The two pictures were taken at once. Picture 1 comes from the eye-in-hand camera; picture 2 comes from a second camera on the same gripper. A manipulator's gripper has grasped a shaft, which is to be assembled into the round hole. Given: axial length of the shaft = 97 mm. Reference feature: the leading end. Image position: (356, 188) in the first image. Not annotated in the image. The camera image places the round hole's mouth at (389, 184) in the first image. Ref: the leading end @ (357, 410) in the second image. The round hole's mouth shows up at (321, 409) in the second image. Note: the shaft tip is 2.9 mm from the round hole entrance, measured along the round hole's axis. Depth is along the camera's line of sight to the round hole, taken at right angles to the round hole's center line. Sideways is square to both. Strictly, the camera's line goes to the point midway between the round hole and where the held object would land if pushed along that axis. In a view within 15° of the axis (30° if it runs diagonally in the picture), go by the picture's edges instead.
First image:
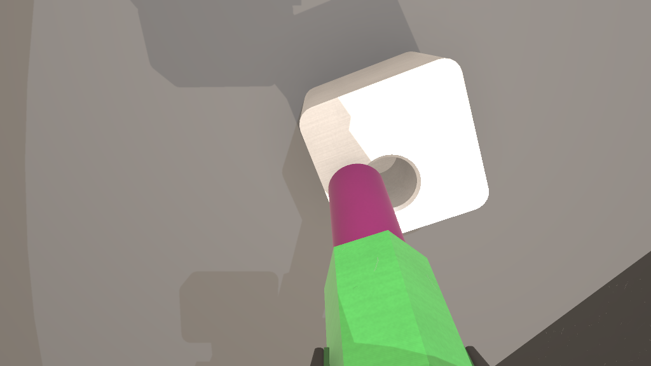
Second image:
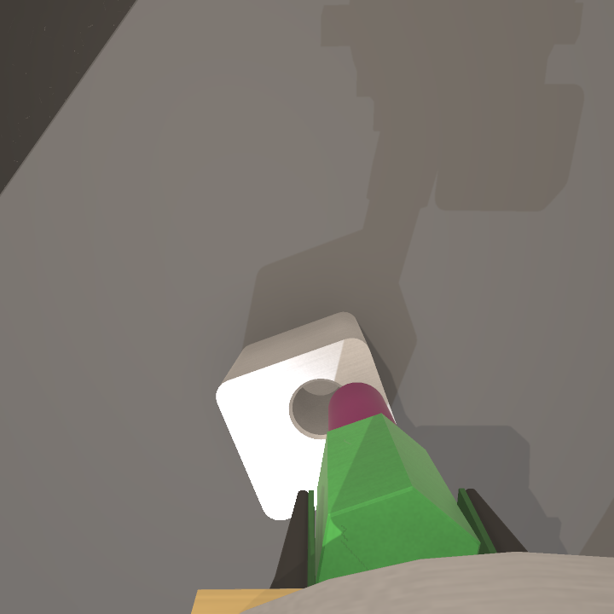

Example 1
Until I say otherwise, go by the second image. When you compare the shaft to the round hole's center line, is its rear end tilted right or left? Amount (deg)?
0°
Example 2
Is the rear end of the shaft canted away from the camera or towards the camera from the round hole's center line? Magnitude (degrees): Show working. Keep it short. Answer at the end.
Leading end at (357, 410)
50 mm back along its center line: (369, 462)
If it were straight, that would be at (372, 480)
The difference has a component of 17.5 px towards the camera
At about 3.04 px/mm, that's 17.5 / 3.04 = 5.8 mm
Its rear end leans asin(5.8 / 50) = 7° that way, so its leading end points away from the camera
=> 7° towards
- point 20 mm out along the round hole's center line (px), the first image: (398, 203)
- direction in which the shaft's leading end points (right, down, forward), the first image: [-0.03, -0.47, 0.88]
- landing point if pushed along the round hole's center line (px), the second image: (356, 408)
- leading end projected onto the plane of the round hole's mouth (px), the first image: (355, 186)
